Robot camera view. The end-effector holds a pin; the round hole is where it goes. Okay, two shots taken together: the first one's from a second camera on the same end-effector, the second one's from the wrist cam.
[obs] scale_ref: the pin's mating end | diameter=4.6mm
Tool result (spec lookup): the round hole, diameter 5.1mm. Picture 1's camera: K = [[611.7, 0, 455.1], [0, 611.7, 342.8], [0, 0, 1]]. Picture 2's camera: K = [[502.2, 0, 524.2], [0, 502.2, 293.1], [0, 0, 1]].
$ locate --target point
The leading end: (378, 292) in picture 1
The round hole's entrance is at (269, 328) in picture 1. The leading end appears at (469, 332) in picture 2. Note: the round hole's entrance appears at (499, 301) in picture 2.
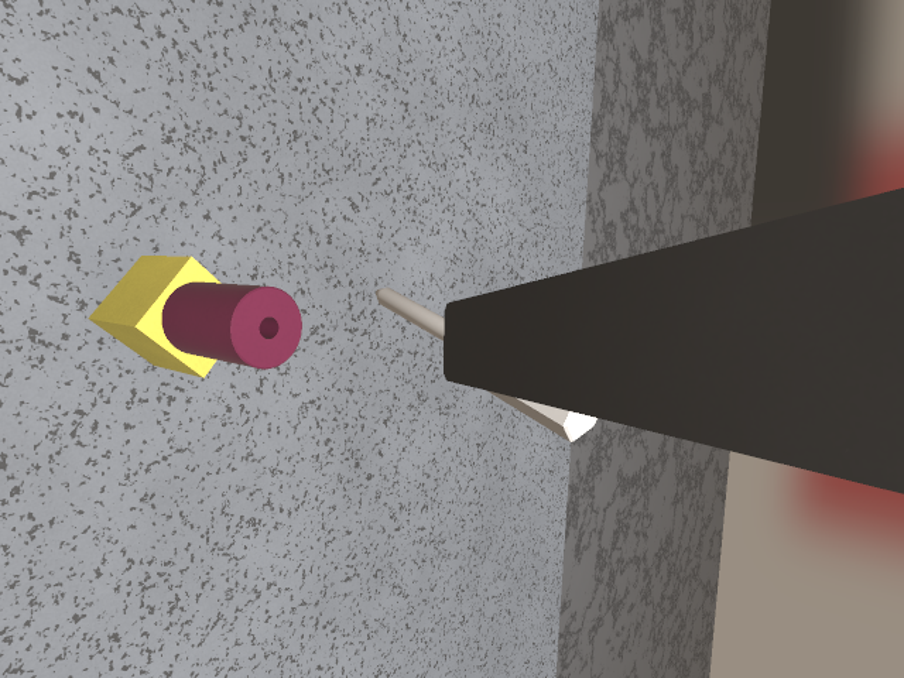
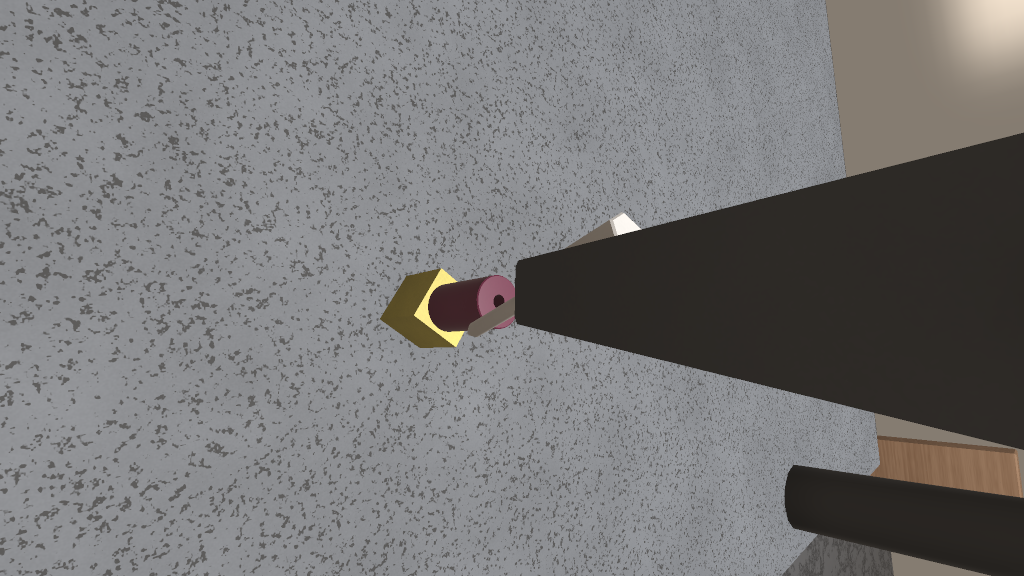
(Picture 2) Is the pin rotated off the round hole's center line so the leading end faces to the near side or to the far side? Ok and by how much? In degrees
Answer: 3° to the near side
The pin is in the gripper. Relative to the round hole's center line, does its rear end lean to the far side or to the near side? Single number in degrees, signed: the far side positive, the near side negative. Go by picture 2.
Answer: 3
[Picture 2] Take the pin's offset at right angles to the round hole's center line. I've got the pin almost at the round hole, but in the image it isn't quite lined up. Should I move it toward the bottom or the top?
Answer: top
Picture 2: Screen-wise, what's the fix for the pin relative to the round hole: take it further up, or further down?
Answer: Take it further up on the screen.
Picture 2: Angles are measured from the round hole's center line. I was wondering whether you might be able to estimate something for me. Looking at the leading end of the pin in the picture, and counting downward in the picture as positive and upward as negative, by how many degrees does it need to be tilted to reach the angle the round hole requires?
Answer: -18°
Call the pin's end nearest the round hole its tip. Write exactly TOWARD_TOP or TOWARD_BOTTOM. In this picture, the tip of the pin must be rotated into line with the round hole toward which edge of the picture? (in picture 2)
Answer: TOWARD_TOP
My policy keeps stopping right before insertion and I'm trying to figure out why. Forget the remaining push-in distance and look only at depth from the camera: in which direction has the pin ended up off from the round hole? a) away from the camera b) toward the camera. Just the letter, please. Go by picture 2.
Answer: b
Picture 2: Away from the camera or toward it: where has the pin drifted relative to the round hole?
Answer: Toward it
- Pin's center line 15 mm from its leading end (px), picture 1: (418, 315)
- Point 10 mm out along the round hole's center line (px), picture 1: (296, 331)
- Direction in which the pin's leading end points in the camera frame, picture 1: [-0.70, -0.40, 0.60]
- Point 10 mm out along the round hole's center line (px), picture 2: (518, 299)
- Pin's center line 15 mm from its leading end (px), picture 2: (500, 314)
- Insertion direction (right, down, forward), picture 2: [-0.68, 0.09, 0.73]
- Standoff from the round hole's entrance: 11.8 mm
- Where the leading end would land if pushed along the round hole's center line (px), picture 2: (447, 334)
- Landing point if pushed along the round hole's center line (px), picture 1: (345, 290)
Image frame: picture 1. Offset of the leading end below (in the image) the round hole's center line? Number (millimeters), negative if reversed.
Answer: -10.8
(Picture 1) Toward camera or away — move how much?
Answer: 21.8 mm toward the camera.
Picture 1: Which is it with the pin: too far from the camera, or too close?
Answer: Too far from the camera, 21.8 mm.
